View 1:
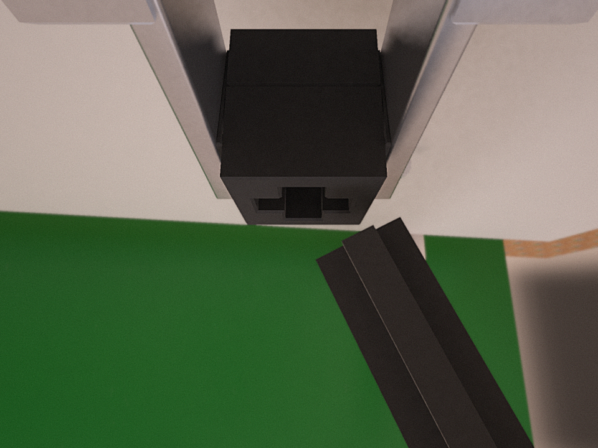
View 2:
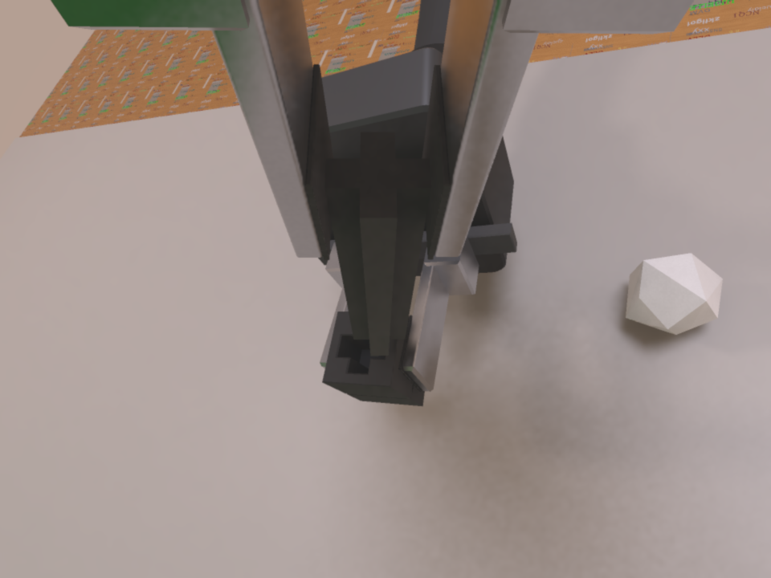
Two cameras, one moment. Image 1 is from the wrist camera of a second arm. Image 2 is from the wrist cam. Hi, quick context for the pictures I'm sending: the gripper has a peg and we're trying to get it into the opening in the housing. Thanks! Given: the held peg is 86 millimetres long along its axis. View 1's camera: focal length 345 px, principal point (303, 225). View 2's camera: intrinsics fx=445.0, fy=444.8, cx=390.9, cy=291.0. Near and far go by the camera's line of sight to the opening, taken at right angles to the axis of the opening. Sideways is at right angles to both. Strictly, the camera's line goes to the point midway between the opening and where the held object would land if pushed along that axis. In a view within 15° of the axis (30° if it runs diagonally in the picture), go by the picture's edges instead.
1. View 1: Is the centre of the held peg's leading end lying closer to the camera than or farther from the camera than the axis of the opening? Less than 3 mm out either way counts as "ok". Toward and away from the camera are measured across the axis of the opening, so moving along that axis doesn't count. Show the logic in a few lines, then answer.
View 1: tip at (357, 240), opening at (303, 206)
View 2: tip at (379, 330), opening at (362, 346)
Let g be the gap along the axis, d the offset away from view 1's camera, and s the offset to the right in view 1
s ≈ 10.7 mm
In view 1 it looks 6.6 mm out along the axis: 0.94 g + 0.33 d - 0.03 s = 6.6
In view 2 it looks -7.7 mm across the axis (down is positive): 0.84 d - 0.54 s = -7.7
Solving: g = 8.2 mm, d = -2.3 mm
=> ok

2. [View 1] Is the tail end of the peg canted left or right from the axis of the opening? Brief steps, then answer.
Tip at (357, 240)
30 mm back along its center line: (439, 393)
If it were straight, that would be at (365, 412)
The difference has a component of 77.0 px right
At about 5.97 px/mm, that's 77.0 / 5.97 = 12.9 mm
Its tail end leans asin(12.9 / 30) = 25° that way, so its tip points left
=> right

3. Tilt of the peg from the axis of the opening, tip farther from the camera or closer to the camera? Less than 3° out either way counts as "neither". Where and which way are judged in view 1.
neither

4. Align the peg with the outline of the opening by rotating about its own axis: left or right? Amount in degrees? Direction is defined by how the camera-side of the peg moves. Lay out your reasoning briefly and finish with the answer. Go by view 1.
Across its tip, its midline runs from (317, 261) to (398, 220)
Matched to the opening, that would run from (317, 260) to (397, 222)
So it's rolled about 10° left
=> 10° right

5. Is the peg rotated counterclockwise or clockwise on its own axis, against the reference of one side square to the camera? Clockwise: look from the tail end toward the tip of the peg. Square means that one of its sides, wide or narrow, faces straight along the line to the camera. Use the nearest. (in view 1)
clockwise

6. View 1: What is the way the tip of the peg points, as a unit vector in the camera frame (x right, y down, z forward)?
[-0.43, -0.87, 0.25]

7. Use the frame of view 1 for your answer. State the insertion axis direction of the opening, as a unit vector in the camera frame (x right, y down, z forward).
[0.00, -0.96, 0.28]

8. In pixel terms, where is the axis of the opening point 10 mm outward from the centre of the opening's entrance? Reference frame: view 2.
(348, 337)

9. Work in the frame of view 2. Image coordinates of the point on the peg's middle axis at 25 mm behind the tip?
(379, 304)

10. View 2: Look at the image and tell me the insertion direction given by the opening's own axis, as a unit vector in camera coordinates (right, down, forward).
[0.41, 0.42, 0.81]

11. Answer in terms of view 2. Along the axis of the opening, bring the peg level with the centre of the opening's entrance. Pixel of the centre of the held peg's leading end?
(388, 338)

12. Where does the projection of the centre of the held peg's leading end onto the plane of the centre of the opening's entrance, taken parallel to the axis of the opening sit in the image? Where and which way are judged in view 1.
(355, 201)
